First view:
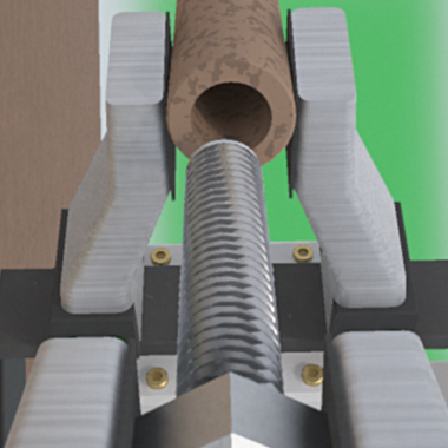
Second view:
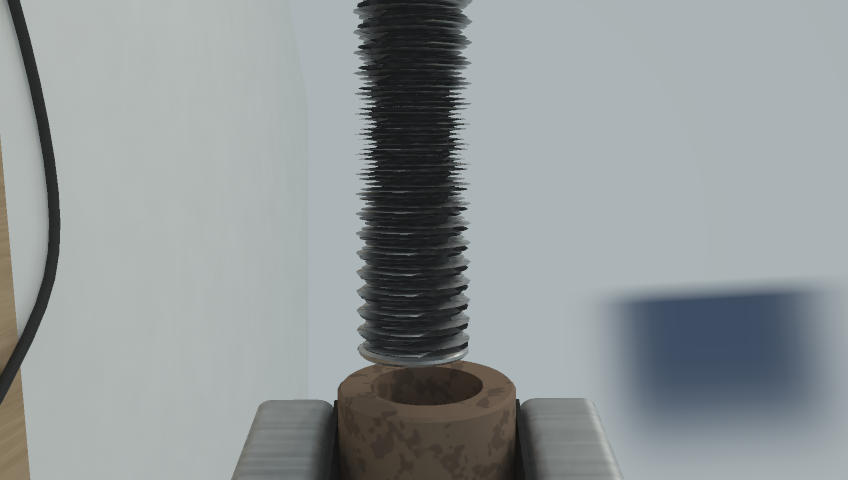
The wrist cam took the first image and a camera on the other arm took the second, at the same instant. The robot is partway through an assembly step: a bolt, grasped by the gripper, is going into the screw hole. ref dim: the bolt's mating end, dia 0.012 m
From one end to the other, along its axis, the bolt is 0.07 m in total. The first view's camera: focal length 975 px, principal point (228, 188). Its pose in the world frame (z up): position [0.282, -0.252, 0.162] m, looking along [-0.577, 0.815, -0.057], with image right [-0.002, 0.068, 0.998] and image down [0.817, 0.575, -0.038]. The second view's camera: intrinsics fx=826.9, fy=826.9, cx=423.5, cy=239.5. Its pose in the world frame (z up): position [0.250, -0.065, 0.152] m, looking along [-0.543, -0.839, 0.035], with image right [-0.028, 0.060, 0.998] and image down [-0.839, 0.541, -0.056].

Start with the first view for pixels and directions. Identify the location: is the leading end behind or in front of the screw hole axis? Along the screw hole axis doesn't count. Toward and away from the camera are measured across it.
behind
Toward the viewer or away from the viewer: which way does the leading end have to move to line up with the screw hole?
toward
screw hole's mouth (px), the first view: (231, 118)
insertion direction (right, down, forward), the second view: [0.01, 0.98, 0.17]
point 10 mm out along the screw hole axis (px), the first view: (232, 150)
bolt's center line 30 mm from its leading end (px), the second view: (412, 62)
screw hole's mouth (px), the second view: (426, 384)
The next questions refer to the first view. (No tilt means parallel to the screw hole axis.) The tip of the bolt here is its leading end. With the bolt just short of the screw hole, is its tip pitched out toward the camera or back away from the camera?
Back away from the camera
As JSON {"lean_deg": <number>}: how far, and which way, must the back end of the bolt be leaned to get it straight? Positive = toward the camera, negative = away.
{"lean_deg": -3}
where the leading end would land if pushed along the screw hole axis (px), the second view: (414, 404)
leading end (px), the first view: (223, 171)
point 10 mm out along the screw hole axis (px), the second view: (426, 299)
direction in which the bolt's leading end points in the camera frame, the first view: [-0.02, -0.48, 0.88]
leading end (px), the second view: (413, 353)
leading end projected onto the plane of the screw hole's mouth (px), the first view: (223, 153)
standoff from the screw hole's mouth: 6 mm
